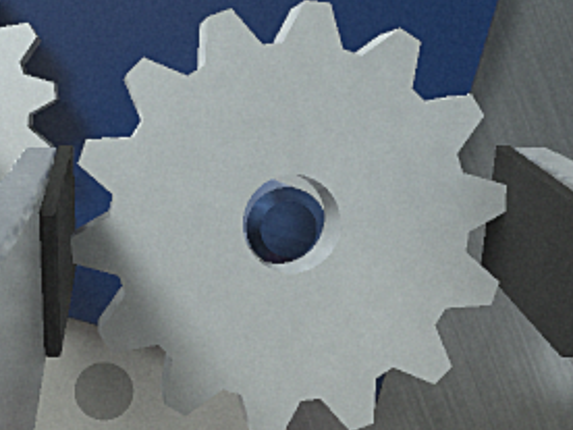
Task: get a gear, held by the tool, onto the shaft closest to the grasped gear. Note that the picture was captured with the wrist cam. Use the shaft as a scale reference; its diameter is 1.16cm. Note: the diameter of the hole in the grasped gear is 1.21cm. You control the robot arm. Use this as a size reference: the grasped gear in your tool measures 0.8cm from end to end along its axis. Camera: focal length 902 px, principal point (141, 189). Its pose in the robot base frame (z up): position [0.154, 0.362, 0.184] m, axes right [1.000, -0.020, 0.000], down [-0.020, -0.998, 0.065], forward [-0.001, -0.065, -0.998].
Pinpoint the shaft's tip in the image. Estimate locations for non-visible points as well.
(288, 229)
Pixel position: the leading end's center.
(278, 217)
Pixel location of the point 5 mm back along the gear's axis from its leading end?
(286, 221)
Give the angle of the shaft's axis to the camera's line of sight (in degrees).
11°
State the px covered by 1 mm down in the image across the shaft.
7.1
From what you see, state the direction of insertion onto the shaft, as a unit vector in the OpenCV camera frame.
[0.00, -0.06, 1.00]
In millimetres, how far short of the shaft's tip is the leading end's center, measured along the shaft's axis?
Hard to tell from nearly end-on: roughly 2 to 16 mm. A look from the side would help.
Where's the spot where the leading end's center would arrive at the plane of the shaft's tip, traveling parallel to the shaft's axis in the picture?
(269, 212)
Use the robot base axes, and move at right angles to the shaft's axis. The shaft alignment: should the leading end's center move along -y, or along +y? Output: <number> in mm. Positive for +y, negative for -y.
-2.5
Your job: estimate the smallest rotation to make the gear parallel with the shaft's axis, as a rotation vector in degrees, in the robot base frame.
[0, -3, 0]
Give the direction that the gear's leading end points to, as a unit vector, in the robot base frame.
[-0.05, 0.00, -1.00]
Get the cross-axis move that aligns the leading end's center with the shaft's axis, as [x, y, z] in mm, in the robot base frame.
[2.7, -2.5, 0.0]
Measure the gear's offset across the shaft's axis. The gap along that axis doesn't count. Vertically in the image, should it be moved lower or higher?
Lower
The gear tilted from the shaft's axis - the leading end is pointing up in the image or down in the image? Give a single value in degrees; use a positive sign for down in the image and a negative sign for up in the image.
0
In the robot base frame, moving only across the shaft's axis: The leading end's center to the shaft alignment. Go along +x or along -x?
+x
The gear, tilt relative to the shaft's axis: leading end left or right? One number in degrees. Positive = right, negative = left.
-3
